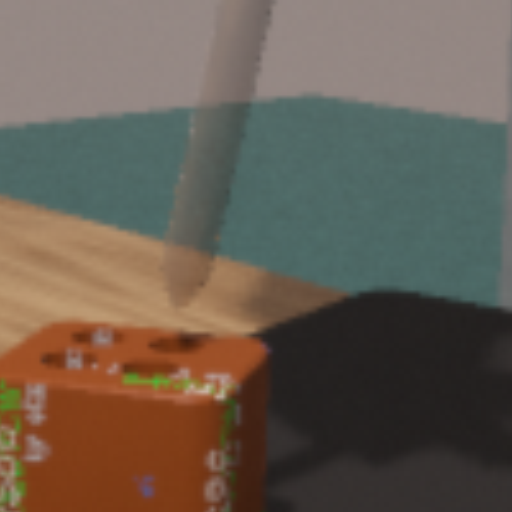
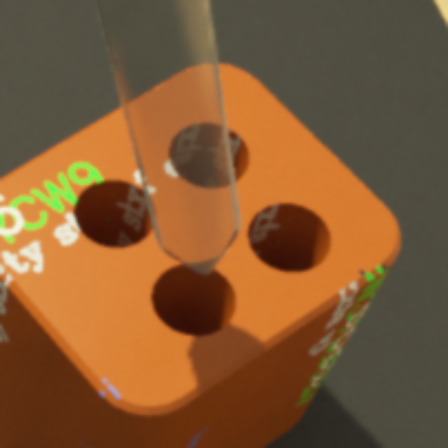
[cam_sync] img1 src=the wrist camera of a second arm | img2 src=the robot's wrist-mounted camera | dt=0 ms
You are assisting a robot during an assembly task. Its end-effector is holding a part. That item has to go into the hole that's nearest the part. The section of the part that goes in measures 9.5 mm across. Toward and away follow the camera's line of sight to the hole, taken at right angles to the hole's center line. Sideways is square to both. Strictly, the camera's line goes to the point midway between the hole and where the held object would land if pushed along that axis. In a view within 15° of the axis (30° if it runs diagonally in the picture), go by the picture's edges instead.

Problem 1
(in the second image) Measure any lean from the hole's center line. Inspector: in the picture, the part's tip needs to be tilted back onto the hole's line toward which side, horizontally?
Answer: Left
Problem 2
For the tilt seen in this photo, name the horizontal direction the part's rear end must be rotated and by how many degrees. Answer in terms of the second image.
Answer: Right, 16°
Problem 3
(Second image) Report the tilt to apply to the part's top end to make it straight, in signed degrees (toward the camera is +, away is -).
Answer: -7°
